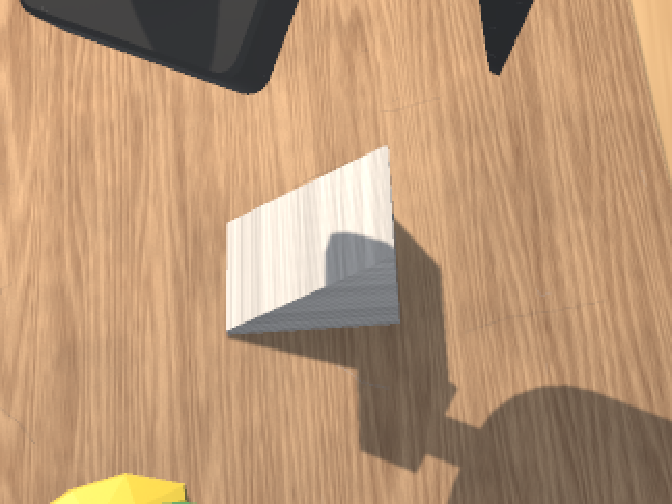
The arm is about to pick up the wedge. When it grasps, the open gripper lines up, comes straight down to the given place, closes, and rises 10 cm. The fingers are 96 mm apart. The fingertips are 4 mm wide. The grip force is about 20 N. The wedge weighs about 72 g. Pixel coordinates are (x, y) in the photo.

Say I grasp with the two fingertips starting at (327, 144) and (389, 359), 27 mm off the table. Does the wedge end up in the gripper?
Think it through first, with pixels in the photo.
Way in: clear.
The fingers overlap it by 15 mm from their tips.
Width at the pads: 50 mm
Once gripped, the pads press on it about 10° from head-on.
Weight: about 72 g
Center of mass: (333, 250), 8 mm horizontally from the middle of where it's gripped
The pads can hold that.
Answer: Yes.
